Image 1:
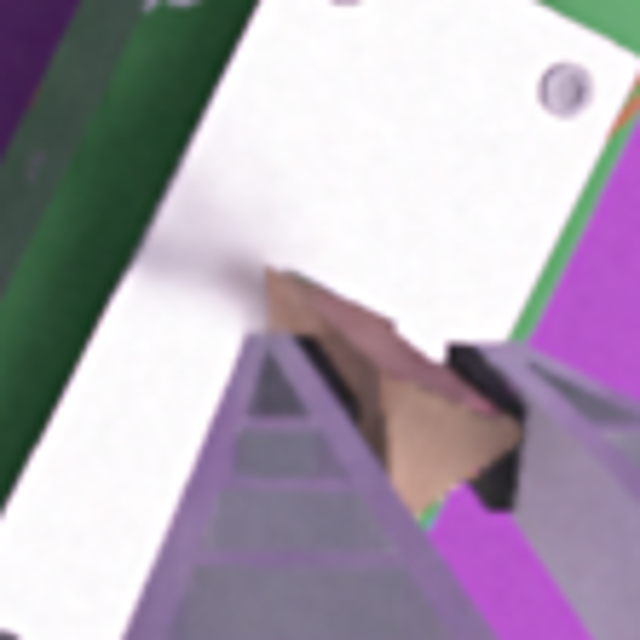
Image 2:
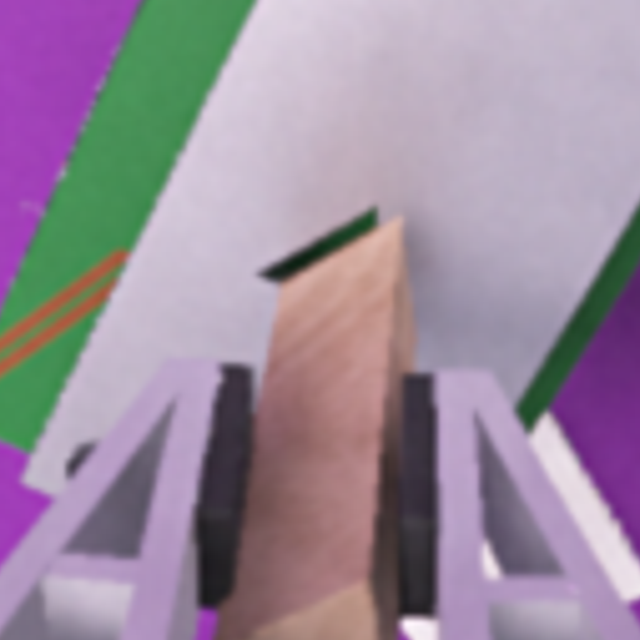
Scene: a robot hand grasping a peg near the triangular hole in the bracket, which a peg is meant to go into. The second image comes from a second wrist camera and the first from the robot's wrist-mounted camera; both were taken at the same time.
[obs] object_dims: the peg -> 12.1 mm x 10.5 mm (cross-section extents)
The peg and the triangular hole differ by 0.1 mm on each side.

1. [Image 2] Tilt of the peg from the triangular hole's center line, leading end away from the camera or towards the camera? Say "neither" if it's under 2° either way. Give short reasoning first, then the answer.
Leading end at (365, 280)
30 mm back along its center line: (340, 507)
If it were straight, that would be at (345, 504)
The difference has a component of 3.5 px away from the camera
At about 11.1 px/mm, that's 3.5 / 11.1 = 0.3 mm
Its tail end leans asin(0.3 / 30) = 1° that way, so its leading end points towards the camera
Answer: neither

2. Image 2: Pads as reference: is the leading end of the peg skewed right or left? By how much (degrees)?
Right, 2°

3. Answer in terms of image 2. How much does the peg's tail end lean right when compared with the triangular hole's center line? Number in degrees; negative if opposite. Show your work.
Leading end at (365, 280)
30 mm back along its center line: (340, 507)
If it were straight, that would be at (345, 504)
The difference has a component of 5.3 px left
At about 15.11 px/mm, that's 5.3 / 15.11 = 0.4 mm
Its tail end leans asin(0.4 / 30) = 1° that way, so its leading end points right
Answer: -1

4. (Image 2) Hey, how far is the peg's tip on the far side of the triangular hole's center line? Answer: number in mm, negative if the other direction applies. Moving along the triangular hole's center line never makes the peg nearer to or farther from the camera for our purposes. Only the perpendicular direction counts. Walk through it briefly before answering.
Image 2: leading end at (365, 280), triangular hole at (340, 271)
Image 1: leading end at (306, 322), triangular hole at (327, 328)
Let g be the gap along the axis, d the offset away from image 2's camera, and s the offset to the right in image 2
s ≈ 2.1 mm
In image 2 it looks 0.4 mm out along the axis: 0.52 g + 0.85 d - 0.01 s = 0.4
In image 1 it looks -1.8 mm out along the axis: 0.29 g - 0.6 d - 0.74 s = -1.8
Solving: g = 0.1 mm, d = 0.4 mm
Answer: 0.4

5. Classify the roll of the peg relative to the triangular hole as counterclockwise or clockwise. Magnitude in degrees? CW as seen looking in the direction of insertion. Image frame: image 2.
Counterclockwise, 1°

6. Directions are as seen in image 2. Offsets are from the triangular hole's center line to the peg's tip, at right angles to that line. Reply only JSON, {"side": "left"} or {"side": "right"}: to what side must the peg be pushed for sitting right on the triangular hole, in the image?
{"side": "left"}

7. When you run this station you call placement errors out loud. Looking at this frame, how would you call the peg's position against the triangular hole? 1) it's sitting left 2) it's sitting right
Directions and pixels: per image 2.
2
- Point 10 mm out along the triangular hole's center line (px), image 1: (351, 352)
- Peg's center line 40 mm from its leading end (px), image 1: (418, 430)
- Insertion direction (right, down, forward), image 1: [-0.03, -0.07, 1.00]
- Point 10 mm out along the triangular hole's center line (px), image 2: (332, 337)
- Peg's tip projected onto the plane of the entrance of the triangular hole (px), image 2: (366, 278)
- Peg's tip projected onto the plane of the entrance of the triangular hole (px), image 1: (305, 322)
